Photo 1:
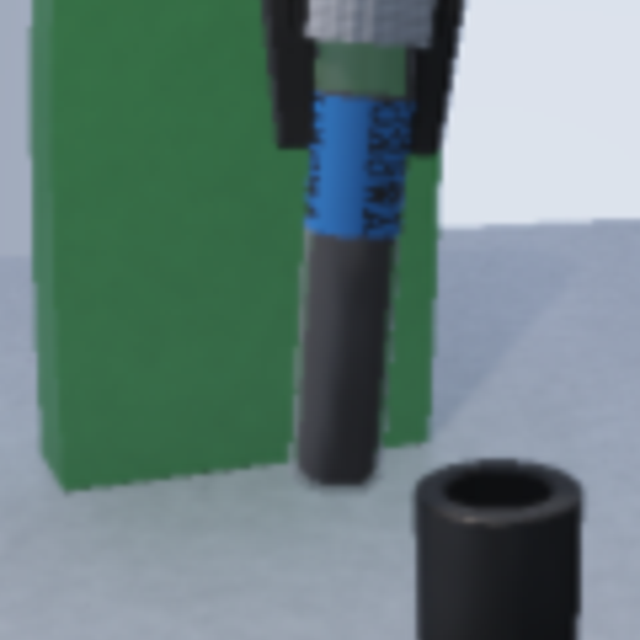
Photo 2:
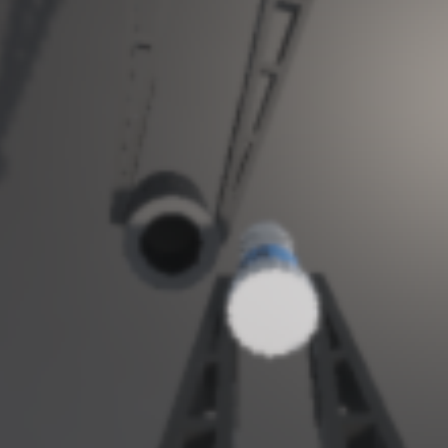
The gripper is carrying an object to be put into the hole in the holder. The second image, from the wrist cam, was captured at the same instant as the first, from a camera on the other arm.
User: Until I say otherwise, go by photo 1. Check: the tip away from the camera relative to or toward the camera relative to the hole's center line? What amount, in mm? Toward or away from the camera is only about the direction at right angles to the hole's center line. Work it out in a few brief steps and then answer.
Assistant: Tip at (335,479), hole at (498,487)
Gap along the axis ≈ 2.9 mm
Pushed straight in, it lands at (336,500)
Its miss has a component of 9.3 px toward the camera
Scale that way ≈ 2.9 px/mm
Offset = 9.3 / 2.9 = 3.2 mm
Answer: Toward, 3.2 mm
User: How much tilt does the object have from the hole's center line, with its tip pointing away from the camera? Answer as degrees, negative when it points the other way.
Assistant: -1
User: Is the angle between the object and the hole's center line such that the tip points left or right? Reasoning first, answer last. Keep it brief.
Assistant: Tip at (335,479)
50 mm back along its center line: (364,83)
If it were straight, that would be at (322,82)
The difference has a component of 41.6 px right
At about 8.42 px/mm, that's 41.6 / 8.42 = 4.9 mm
Its tail end leans asin(4.9 / 50) = 6° that way, so its tip points left
Answer: Left
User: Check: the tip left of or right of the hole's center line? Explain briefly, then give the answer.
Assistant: Tip at (335,479), hole at (498,487)
Gap along the axis ≈ 2.9 mm
Pushed straight in, it lands at (336,500)
Its miss has a component of 162.1 px left
Scale that way ≈ 7.73 px/mm
Offset = 162.1 / 7.73 = 21.0 mm
Answer: Left
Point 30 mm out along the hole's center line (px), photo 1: (498,262)
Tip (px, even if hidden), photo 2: (265,246)
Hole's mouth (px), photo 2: (171,244)
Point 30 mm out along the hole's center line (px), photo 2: (175,269)
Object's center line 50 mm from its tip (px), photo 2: (270,292)
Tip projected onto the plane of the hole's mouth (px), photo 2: (264,244)
